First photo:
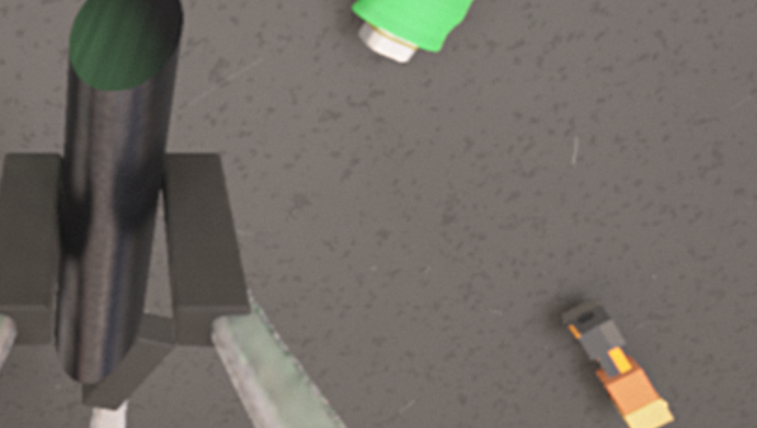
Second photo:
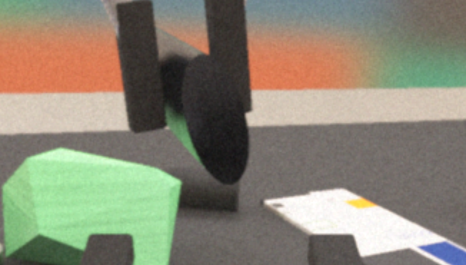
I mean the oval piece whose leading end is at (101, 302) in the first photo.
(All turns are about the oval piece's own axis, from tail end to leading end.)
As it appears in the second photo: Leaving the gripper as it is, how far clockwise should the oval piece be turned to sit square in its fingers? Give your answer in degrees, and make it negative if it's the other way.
11

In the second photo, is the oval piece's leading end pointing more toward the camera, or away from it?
toward

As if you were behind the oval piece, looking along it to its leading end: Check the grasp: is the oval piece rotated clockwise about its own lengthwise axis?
yes

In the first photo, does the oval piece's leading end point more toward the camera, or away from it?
away

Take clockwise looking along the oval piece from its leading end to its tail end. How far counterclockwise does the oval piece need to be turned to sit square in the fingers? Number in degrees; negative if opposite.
-11
